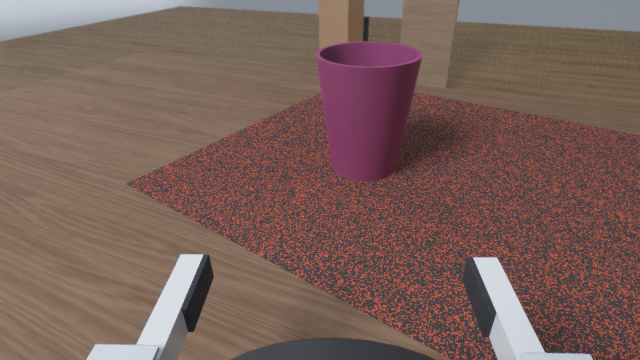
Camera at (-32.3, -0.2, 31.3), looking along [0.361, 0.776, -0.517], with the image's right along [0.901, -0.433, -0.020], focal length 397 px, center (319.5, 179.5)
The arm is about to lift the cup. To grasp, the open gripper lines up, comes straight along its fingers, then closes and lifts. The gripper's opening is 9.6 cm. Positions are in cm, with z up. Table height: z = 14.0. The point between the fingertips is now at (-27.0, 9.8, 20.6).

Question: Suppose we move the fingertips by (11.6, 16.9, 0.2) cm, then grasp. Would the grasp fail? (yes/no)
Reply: no

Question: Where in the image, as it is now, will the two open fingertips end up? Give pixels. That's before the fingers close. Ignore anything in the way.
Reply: (307, 89) and (425, 88)

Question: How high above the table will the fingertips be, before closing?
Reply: 6.8 cm
